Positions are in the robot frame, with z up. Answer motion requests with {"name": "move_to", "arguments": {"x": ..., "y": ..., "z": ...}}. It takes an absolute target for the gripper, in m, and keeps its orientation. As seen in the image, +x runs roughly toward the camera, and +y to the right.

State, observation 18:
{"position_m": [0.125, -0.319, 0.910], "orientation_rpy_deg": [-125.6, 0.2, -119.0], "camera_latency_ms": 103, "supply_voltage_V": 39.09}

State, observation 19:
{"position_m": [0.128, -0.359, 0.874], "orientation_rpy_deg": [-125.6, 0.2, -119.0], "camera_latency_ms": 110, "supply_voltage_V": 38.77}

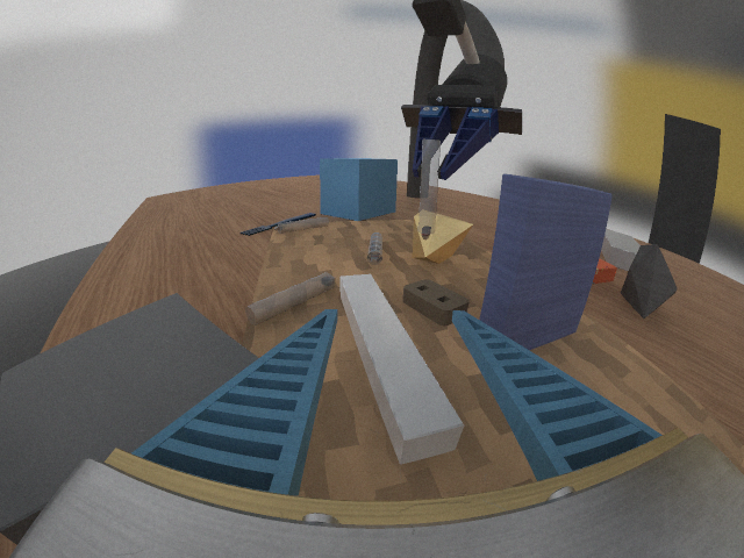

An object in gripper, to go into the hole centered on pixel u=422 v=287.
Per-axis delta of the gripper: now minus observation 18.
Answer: [0.003, -0.040, -0.036]
